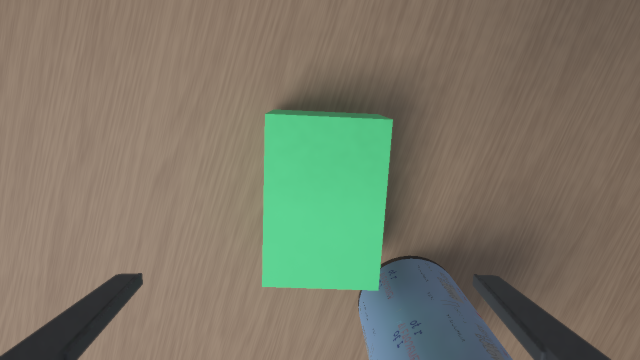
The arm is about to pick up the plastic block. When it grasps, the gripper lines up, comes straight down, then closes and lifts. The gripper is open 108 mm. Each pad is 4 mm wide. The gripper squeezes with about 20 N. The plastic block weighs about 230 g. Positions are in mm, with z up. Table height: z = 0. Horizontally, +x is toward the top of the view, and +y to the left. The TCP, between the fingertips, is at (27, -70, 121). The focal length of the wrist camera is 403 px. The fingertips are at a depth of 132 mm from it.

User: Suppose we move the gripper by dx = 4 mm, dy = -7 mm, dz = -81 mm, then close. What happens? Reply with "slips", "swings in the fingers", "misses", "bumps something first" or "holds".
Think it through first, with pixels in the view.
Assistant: Open fingertips: (219, 199) and (426, 201)
Their height above the table: 40 mm
Way in: clear.
The fingers overlap it by 5 mm from their tips.
Width at the pads: 61 mm
Once gripped, the pads press on it head-on.
Weight: about 230 g
Center of mass: (323, 195), 2 mm horizontally from the middle of where it's gripped
The pads can hold that.
Answer: holds

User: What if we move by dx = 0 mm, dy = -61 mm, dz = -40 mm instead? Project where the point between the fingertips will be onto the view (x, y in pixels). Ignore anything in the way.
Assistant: (451, 234)

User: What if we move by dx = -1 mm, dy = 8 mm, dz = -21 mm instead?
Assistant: (288, 255)

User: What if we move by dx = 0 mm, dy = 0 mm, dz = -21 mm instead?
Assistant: (309, 253)

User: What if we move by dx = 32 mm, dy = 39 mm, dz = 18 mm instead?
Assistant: (163, 197)

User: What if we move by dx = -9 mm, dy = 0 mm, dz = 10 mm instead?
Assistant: (309, 319)

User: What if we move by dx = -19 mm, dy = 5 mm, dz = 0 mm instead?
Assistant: (294, 331)

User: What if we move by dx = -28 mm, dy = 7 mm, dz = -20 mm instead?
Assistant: (293, 322)

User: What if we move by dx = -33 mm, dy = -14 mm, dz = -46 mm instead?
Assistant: (341, 299)
